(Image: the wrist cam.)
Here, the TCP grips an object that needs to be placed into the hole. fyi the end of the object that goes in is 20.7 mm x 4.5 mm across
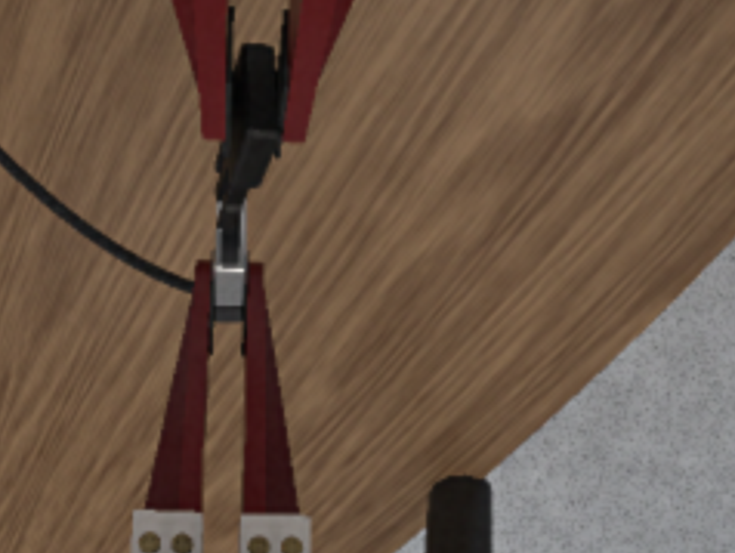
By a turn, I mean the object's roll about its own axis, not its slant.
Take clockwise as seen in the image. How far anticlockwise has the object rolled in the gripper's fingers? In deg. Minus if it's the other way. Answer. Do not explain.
4
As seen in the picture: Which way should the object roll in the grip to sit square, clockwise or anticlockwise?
Clockwise
